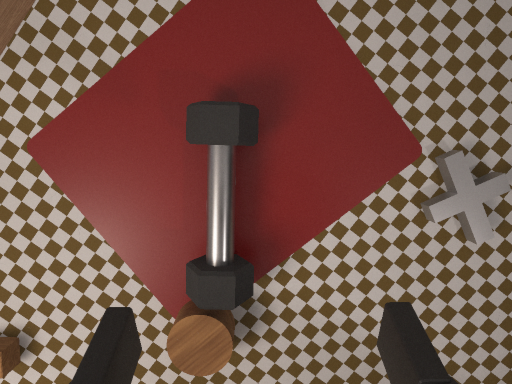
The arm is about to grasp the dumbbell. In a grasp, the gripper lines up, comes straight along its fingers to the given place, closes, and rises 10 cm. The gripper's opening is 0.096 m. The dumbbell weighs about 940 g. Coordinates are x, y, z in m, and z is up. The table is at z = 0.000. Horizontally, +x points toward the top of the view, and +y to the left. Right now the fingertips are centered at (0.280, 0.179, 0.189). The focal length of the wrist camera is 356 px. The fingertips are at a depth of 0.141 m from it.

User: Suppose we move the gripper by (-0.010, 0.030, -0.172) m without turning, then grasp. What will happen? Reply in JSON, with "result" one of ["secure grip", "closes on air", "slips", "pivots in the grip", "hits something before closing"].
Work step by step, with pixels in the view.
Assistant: Open fingertips: (168, 238) and (277, 236)
Their height above the table: 0.017 m
Way in: clear.
The fingers overlap it by 0.040 m from their tips.
Width at the pads: 0.038 m
Once gripped, the pads press on it head-on.
Weight: about 940 g
Center of mass: (221, 204)
The pads can hold that.
Answer: {"result": "secure grip"}

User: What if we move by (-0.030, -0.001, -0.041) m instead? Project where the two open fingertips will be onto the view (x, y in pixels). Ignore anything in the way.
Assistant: (169, 341) and (352, 337)

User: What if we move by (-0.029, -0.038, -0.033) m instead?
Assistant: (237, 348) and (429, 344)

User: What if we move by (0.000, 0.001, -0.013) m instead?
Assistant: (146, 313) and (368, 309)

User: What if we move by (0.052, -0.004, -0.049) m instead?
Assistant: (172, 184) and (359, 180)
